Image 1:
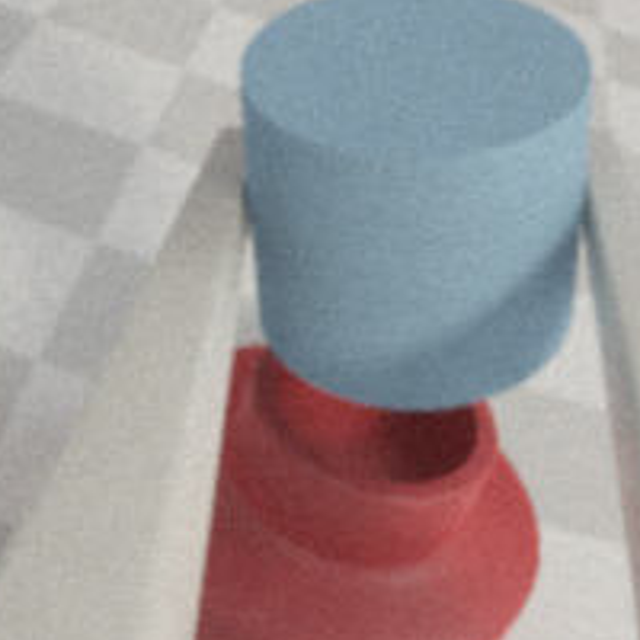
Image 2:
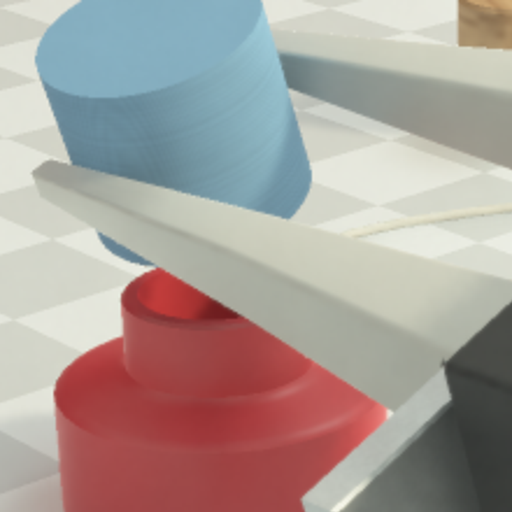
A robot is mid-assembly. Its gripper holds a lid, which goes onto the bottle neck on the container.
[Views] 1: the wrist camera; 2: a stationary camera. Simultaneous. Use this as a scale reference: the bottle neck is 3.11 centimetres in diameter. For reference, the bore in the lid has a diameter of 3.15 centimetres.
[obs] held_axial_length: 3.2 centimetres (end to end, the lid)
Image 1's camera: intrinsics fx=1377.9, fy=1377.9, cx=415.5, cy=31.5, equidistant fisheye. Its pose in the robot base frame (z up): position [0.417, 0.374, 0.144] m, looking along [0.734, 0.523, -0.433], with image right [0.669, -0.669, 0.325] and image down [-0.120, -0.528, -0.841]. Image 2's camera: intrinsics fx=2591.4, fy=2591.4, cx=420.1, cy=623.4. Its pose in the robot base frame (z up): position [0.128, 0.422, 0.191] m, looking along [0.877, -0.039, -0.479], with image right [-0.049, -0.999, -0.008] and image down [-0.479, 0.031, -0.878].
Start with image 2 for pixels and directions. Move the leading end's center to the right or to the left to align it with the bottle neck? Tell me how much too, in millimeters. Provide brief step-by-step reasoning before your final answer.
Leading end at (204, 200), bottle neck at (216, 290)
Gap along the axis ≈ 15.3 mm
Pushed straight on, it lands at (208, 289)
Its miss has a component of 7.4 px to the left
Scale that way ≈ 6.16 px/mm
Offset = 7.4 / 6.16 = 1.2 mm
Final answer: Right, 1.2 mm
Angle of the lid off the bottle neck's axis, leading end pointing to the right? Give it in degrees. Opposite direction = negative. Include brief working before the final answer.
Leading end at (204, 200)
30 mm back along its center line: (150, 39)
If it were straight, that would be at (194, 14)
The difference has a component of 44.6 px to the left
At about 6.54 px/mm, that's 44.6 / 6.54 = 6.8 mm
Its top leans asin(6.8 / 30) = 13° that way, so its leading end points to the right
Final answer: +13
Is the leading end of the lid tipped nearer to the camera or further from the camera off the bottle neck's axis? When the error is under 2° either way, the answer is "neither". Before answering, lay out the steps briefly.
If it were straight, the lid would be seen about 71° from end-on
It's seen about 58° from end-on
Its top leans 71 - 58 = 13° nearer to the camera, so its leading end points further from the camera
Final answer: Further
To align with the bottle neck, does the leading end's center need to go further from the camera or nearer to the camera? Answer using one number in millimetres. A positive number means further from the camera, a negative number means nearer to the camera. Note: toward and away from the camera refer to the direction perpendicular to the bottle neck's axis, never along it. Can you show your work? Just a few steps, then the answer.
Image 2: leading end at (204, 200), bottle neck at (216, 290)
Image 1: leading end at (415, 302), bottle neck at (378, 404)
Let g be the gap along the axis, d the offset away from image 2's camera, and s the offset to the right in image 2
s ≈ -1.2 mm
In image 2 it looks 14.4 mm out along the axis: 0.93 g + 0.36 d = 14.4
In image 1 it looks -0.9 mm across the axis (right is positive): 0.47 d + 0.88 s = -0.9
Solving: g = 15.4 mm, d = 0.3 mm
Final answer: -0.3
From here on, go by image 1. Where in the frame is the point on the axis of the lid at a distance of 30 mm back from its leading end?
(415, 73)
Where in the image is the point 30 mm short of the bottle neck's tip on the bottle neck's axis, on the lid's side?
(465, 209)
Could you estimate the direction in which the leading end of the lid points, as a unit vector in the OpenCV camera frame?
[0.00, 0.88, 0.47]
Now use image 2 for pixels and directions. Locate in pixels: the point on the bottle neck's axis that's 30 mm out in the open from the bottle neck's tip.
(207, 111)
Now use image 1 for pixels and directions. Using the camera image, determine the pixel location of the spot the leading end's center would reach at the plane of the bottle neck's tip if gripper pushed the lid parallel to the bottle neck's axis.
(374, 396)
